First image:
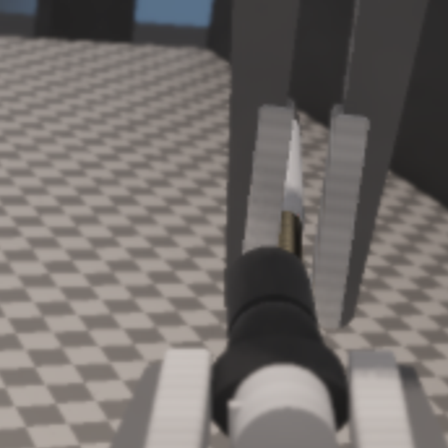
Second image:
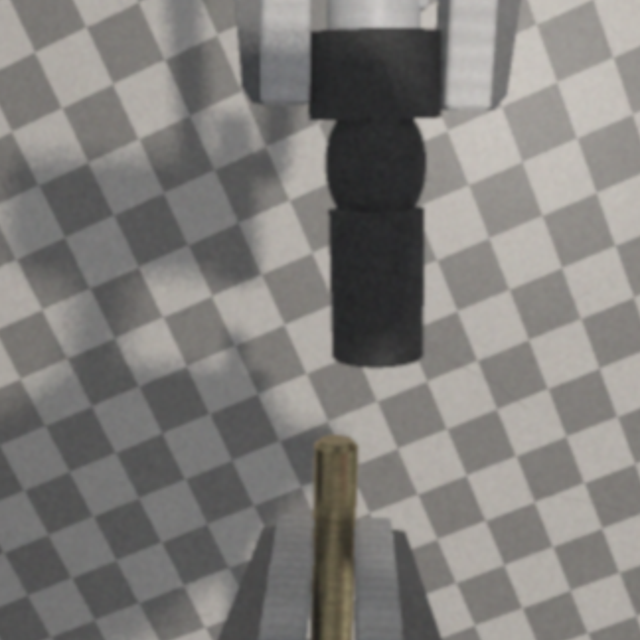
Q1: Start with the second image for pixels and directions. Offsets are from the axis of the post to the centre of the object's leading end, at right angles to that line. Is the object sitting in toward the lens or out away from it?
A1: in
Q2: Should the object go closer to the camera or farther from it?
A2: Farther
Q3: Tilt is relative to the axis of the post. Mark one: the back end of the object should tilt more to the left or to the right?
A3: right
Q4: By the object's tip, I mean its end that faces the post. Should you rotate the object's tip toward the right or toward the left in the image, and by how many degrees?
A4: Toward the left, 3°
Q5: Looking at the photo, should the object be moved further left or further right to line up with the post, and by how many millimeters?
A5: Further left, 5.2 mm
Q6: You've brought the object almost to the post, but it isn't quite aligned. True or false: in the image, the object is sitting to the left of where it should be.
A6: False
